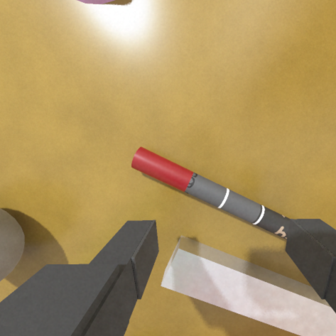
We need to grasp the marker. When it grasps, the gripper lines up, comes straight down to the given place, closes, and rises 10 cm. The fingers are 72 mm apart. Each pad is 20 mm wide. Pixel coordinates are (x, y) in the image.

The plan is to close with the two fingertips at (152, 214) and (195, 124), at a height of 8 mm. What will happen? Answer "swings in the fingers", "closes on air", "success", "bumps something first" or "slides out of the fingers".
success
